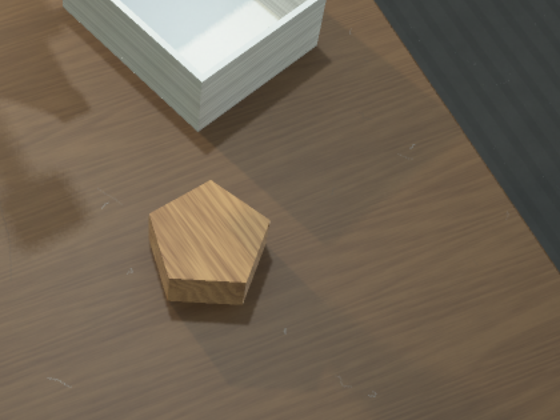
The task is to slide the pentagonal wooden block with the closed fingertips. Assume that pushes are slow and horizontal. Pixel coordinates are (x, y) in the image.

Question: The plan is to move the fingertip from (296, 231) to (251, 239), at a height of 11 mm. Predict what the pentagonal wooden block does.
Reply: It slides along with almost no turn.
